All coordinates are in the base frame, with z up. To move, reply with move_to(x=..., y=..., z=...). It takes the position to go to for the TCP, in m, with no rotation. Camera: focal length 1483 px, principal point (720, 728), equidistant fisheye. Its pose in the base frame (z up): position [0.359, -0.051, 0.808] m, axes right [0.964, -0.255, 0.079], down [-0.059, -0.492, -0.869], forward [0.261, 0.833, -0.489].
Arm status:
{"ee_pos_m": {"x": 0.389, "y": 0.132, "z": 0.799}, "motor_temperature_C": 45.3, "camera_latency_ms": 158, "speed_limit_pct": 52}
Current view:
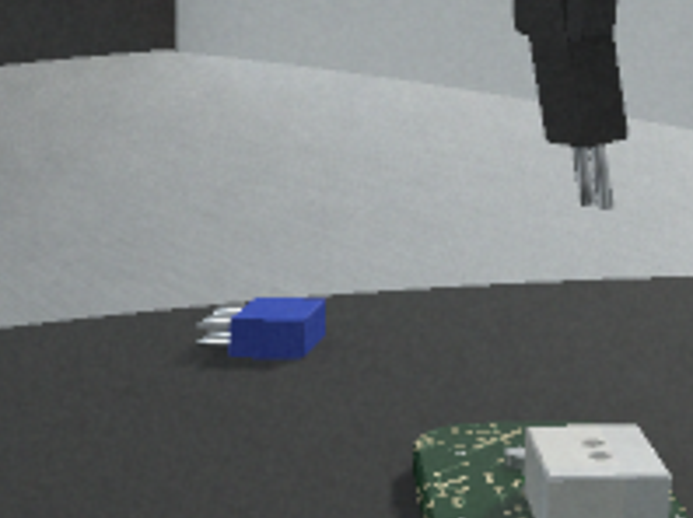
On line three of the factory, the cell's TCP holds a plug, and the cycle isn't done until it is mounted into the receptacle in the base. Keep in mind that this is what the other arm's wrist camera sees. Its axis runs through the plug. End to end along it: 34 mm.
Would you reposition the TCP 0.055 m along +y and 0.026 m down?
move_to(x=0.389, y=0.187, z=0.773)
